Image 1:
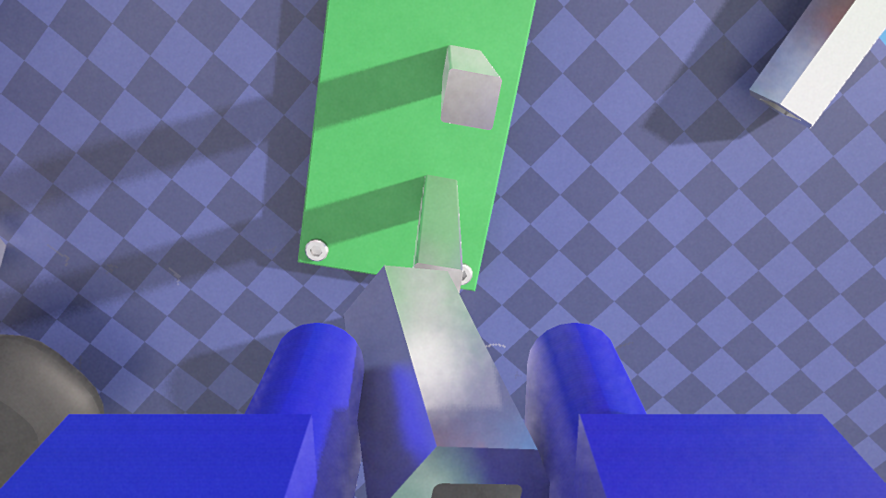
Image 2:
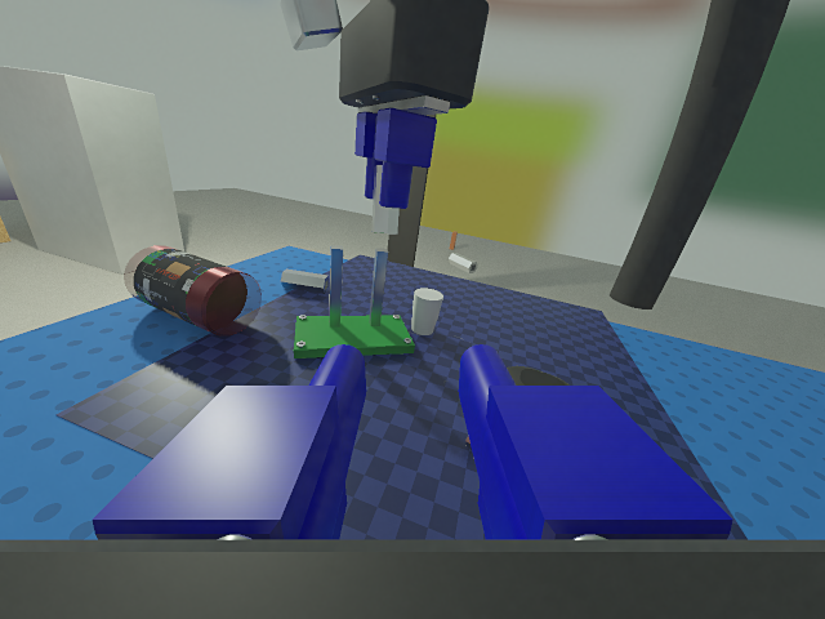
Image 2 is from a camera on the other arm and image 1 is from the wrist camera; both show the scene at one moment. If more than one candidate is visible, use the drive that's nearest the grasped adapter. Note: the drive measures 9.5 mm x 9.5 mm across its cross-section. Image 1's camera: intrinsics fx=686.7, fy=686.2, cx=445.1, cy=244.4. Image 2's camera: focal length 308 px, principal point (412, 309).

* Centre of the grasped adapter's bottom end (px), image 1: (407, 318)
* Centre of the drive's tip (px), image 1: (435, 288)
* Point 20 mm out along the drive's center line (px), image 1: (433, 335)
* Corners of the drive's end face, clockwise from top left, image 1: (415, 262), (463, 270), (455, 314), (407, 306)
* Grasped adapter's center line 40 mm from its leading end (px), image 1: (454, 467)
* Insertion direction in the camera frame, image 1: [0.00, -0.33, 0.94]
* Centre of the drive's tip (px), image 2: (381, 249)
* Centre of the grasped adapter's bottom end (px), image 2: (384, 233)
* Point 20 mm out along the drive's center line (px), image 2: (384, 226)
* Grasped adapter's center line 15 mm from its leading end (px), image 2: (385, 213)
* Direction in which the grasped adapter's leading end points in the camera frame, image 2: [-0.08, 0.96, 0.27]
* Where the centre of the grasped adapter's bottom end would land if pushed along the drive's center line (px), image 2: (382, 251)
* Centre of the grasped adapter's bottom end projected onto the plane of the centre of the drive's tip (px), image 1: (411, 283)

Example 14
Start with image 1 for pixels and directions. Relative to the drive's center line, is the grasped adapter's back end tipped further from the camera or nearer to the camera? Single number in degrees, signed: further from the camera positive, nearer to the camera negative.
+1

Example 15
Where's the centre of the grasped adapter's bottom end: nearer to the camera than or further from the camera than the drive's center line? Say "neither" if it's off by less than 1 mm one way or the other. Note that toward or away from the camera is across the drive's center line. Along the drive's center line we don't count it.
neither

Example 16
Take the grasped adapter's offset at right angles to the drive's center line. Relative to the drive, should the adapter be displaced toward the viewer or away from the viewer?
Away from the viewer

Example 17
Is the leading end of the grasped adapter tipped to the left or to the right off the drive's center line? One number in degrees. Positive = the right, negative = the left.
-11

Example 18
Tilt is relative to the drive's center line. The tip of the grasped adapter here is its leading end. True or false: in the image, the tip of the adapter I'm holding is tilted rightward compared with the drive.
False

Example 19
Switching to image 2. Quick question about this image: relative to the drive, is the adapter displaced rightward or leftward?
It's displaced rightward.

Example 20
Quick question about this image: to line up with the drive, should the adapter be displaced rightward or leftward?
It should be displaced leftward.
